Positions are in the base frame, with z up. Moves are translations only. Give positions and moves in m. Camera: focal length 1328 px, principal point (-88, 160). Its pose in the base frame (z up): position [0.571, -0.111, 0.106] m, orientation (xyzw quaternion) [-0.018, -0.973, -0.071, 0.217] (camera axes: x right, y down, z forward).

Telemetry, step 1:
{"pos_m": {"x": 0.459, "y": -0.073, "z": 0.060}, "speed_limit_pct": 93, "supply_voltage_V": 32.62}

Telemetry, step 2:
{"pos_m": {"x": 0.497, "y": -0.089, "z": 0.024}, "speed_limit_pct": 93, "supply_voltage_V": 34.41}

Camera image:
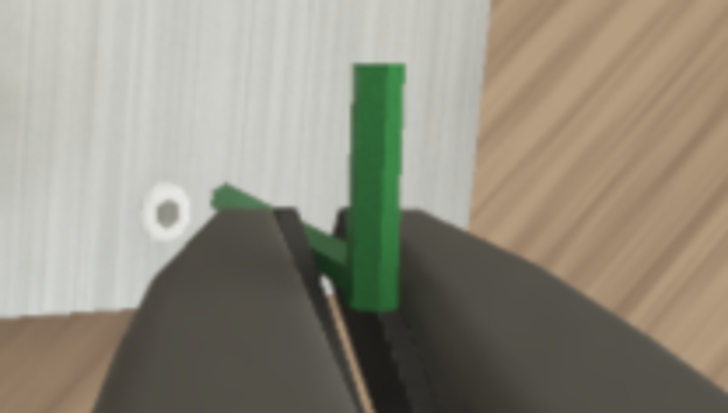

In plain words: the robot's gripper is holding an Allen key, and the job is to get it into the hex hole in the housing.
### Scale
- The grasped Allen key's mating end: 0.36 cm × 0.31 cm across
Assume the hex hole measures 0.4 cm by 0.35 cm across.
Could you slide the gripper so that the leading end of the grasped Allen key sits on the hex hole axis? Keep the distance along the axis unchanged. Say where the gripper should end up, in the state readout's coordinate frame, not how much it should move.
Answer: {"x": 0.490, "y": -0.084, "z": 0.024}
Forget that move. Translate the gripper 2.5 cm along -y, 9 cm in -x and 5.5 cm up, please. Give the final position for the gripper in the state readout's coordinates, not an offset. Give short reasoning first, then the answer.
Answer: Now at {"x": 0.497, "y": -0.089, "z": 0.024}
Move by {"x": -0.090, "y": -0.025, "z": 0.055}
x: 0.497 - 0.090 = 0.407
y: -0.089 - 0.025 = -0.114
z: 0.024 + 0.055 = 0.079
So: {"x": 0.407, "y": -0.114, "z": 0.079}
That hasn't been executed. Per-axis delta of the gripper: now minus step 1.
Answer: {"x": 0.038, "y": -0.016, "z": -0.036}
